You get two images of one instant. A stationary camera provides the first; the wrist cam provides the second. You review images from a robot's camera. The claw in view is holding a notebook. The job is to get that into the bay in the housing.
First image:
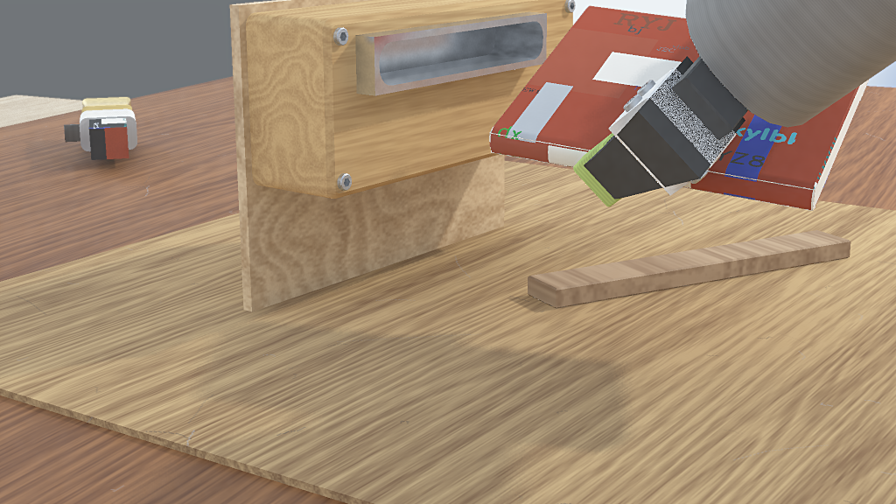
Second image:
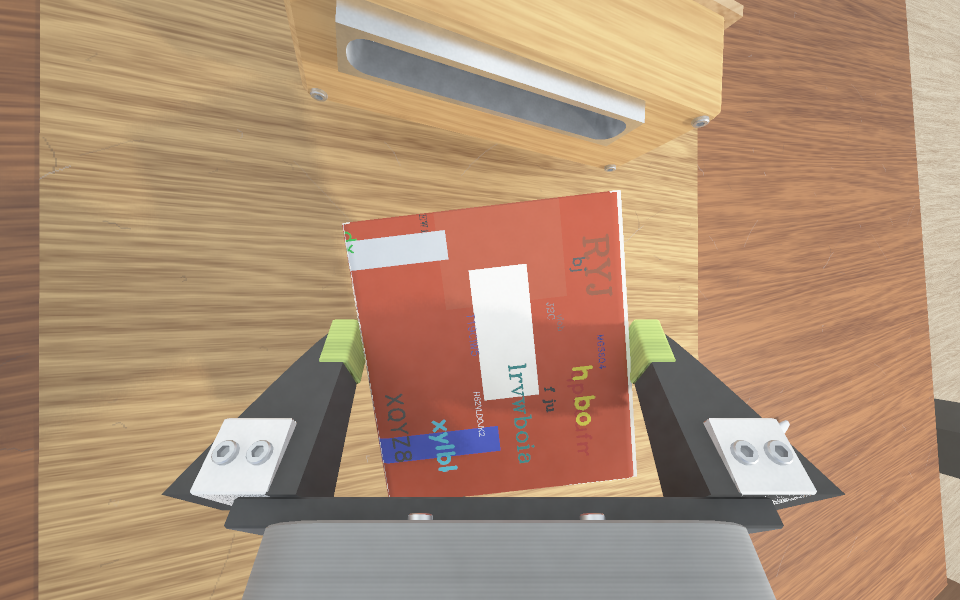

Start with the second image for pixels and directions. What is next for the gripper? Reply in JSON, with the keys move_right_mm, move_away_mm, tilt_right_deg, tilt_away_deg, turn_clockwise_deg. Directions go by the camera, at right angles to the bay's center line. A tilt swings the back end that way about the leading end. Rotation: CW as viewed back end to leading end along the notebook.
{"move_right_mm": 6.1, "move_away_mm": -2.6, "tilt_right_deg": -10, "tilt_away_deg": -9, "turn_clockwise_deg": 21}
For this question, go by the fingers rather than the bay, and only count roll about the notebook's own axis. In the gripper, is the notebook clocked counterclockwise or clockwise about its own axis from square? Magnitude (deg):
0°
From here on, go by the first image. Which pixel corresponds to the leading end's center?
(543, 74)
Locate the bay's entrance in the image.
(467, 51)
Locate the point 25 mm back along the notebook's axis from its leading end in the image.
(616, 85)
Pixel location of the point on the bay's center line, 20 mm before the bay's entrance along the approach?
(515, 55)
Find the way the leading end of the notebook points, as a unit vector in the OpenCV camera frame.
[-0.90, -0.19, 0.38]
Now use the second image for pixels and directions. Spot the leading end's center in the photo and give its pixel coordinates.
(479, 208)
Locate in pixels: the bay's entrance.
(504, 99)
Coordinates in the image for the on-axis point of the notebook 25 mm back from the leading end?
(488, 285)
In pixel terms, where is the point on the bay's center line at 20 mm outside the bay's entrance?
(500, 162)
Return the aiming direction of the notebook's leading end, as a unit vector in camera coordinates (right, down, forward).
[-0.12, -0.98, -0.14]
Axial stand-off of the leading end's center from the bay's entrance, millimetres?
34.1 mm
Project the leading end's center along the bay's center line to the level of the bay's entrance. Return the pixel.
(484, 103)
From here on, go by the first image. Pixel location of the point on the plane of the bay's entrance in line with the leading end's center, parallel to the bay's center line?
(459, 66)
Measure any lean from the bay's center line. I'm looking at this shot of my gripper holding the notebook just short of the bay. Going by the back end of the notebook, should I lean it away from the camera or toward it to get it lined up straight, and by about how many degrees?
Toward the camera, 13°
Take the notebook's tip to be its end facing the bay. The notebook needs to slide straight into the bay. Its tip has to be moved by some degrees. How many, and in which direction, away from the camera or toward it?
13 degrees, away from the camera.
